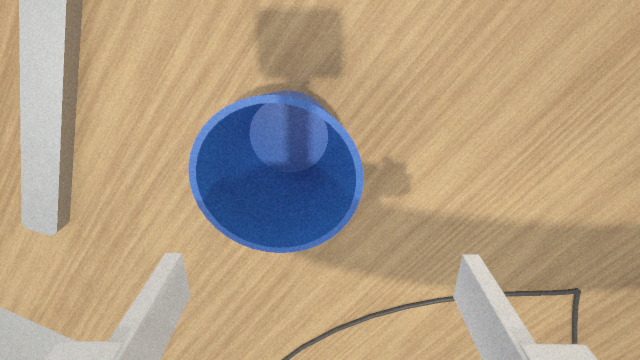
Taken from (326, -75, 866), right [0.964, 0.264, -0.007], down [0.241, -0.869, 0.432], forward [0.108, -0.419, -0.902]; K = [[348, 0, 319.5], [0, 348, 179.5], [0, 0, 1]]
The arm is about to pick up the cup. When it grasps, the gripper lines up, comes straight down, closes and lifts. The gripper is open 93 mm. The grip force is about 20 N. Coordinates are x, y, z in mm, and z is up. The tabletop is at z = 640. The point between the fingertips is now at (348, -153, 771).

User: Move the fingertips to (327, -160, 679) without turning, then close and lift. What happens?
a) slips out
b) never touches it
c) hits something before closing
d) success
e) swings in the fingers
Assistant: d
